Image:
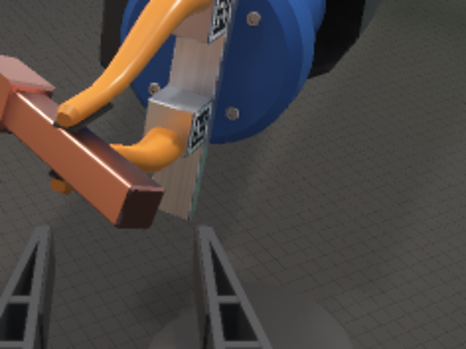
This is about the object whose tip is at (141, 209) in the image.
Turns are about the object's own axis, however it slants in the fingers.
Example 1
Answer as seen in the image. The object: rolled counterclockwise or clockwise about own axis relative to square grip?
clockwise
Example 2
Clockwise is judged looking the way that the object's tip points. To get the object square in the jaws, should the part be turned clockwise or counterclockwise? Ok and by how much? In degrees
clockwise, 15°
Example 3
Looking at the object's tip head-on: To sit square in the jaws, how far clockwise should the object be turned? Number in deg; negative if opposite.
-15
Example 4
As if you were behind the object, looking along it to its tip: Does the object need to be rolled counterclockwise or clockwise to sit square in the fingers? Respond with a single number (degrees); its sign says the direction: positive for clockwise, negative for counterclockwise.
15
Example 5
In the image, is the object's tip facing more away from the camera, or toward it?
toward
